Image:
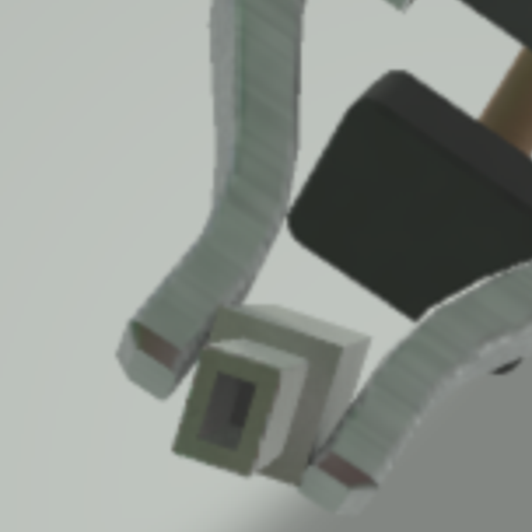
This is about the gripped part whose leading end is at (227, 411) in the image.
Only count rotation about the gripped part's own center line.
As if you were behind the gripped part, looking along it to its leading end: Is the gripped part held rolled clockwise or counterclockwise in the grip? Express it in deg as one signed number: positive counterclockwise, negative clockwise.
-16.0
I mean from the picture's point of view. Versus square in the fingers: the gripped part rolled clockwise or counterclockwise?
Counterclockwise
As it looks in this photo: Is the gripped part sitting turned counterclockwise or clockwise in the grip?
Counterclockwise
